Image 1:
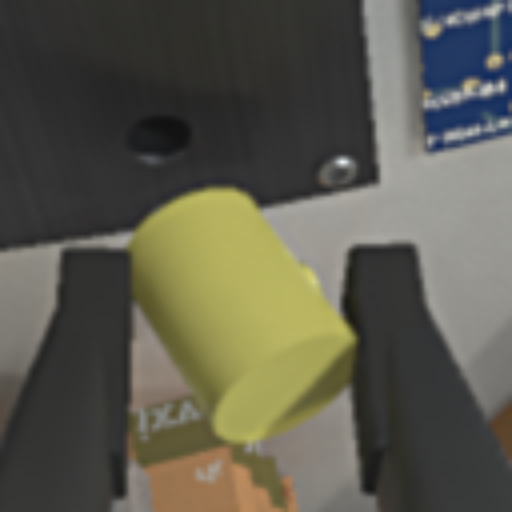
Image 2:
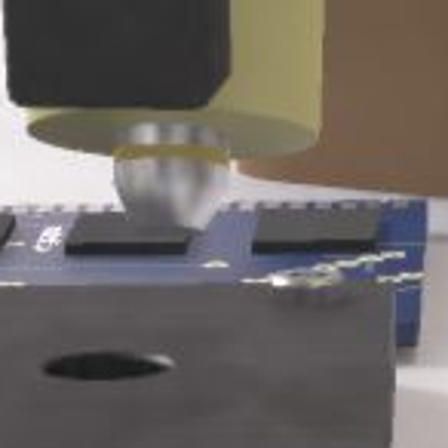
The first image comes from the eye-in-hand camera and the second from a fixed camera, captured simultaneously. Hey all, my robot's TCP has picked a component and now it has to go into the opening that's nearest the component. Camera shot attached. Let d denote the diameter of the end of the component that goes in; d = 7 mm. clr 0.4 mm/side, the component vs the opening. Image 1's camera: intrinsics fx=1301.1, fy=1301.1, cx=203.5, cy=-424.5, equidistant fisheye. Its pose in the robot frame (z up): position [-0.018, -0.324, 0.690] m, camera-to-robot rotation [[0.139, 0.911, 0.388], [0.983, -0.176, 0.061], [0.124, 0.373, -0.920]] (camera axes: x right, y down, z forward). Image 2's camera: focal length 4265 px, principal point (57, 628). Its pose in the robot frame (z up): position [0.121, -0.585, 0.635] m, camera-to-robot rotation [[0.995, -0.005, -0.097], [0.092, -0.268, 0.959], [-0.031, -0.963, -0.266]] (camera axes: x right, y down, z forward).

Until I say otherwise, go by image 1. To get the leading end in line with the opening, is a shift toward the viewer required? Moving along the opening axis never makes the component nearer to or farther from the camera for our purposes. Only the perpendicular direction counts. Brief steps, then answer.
Image 1: leading end at (167, 211), opening at (159, 138)
Image 2: leading end at (168, 231), opening at (106, 365)
Let g be the gap along the axis, d the offset away from image 1's camera, and s the offset to the right in image 1
s ≈ -0.3 mm
In image 1 it looks 8.8 mm out along the axis: 0.73 g + 0.68 d = 8.8
In image 2 it looks 4.0 mm across the axis (right is positive): 0.99 d + 0.16 s = 4.0
Solving: g = 8.2 mm, d = 4.1 mm
Answer: Yes
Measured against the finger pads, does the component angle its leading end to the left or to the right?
Left
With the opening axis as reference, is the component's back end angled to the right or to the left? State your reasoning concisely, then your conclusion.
Leading end at (167, 211)
20 mm back along its center line: (248, 331)
If it were straight, that would be at (187, 347)
The difference has a component of 63.7 px to the right
At about 9.41 px/mm, that's 63.7 / 9.41 = 6.8 mm
Its back end leans asin(6.8 / 20) = 20° that way, so its leading end points to the left
Answer: Right
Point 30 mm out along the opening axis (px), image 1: (188, 339)
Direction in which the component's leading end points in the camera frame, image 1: [-0.45, -0.32, 0.83]
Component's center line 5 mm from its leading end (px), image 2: (171, 148)
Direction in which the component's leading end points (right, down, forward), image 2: [-0.04, 1.00, -0.07]
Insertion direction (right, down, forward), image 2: [0.03, 0.96, 0.27]
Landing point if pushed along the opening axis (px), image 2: (172, 367)
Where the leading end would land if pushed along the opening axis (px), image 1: (160, 161)
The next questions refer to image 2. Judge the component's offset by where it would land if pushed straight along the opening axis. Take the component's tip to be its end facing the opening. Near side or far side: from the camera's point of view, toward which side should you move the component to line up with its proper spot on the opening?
Far side
